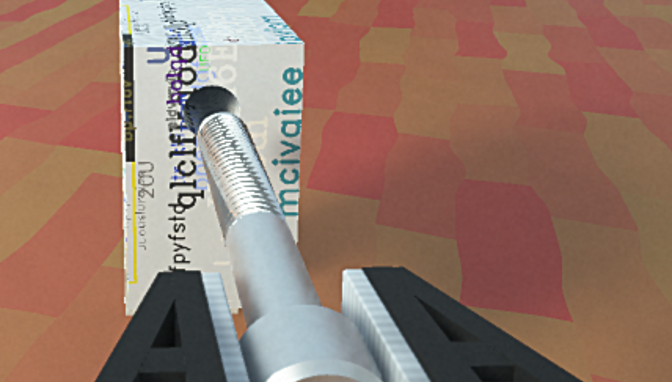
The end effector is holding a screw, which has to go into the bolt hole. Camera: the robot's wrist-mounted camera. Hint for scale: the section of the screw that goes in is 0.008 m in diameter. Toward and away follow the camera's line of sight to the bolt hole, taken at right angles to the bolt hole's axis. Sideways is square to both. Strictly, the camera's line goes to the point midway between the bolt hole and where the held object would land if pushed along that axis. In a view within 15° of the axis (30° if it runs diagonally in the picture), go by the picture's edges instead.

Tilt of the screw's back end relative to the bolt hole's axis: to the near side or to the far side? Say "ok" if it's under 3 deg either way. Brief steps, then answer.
Tip at (222, 135)
30 mm back along its center line: (260, 245)
If it were straight, that would be at (260, 235)
The difference has a component of 8.9 px to the far side
At about 7.85 px/mm, that's 8.9 / 7.85 = 1.1 mm
Its back end leans asin(1.1 / 30) = 2° that way, so its tip points to the near side
=> ok

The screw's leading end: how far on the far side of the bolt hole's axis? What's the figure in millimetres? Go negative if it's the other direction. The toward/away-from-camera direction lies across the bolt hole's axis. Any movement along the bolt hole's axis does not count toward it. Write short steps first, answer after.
Tip at (222, 135), bolt hole at (211, 112)
Gap along the axis ≈ 9.4 mm
Pushed straight in, it lands at (214, 113)
Its miss has a component of 1.5 px to the far side
Scale that way ≈ 5.67 px/mm
Offset = 1.5 / 5.67 = 0.3 mm
=> 0.3
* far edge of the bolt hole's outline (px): (220, 137)
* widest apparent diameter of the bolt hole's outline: 57 px
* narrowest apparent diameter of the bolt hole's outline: 53 px
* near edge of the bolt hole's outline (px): (202, 87)
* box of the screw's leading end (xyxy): [197, 112, 247, 157]
